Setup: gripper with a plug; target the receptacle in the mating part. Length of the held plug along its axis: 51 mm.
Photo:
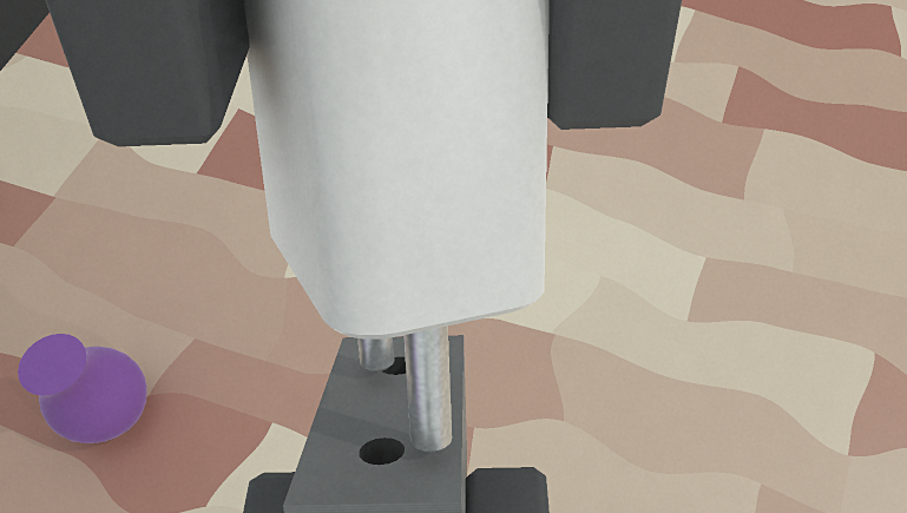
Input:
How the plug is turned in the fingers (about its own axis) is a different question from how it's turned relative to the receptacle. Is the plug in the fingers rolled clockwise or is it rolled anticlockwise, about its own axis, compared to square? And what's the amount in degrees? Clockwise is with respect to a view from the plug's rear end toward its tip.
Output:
19° anticlockwise
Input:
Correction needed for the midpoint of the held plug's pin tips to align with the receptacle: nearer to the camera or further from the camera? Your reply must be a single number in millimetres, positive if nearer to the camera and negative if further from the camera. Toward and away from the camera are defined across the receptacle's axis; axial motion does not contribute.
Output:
-2
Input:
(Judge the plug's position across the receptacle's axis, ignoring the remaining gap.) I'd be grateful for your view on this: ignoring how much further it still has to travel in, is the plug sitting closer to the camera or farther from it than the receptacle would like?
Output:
closer
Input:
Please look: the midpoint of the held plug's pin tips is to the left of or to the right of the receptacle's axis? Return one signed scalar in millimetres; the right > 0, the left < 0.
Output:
1
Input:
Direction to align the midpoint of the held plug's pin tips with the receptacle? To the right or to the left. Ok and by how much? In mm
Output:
1 mm left
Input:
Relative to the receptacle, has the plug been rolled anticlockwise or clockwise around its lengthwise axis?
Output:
Anticlockwise
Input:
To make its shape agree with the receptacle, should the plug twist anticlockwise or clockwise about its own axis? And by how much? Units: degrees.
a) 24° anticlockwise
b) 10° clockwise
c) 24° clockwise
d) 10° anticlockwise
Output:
c
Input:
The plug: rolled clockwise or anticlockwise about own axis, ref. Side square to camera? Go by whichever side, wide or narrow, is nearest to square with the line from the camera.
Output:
Anticlockwise
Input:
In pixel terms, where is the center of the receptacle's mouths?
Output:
(390, 403)
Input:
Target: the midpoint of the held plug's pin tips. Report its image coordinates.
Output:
(401, 400)
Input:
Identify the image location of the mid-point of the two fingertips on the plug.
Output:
(386, 89)
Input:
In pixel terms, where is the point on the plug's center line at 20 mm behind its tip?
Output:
(391, 237)
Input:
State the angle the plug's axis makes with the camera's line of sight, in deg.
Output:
59
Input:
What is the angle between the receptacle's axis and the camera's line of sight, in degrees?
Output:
59
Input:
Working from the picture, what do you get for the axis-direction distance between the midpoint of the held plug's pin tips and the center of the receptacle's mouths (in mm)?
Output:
1
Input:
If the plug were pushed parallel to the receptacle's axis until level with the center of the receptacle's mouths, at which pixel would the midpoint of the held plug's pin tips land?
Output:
(402, 411)
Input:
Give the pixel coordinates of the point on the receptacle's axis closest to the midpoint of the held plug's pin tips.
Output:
(389, 393)
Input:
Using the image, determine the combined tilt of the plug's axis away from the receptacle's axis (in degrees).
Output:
0
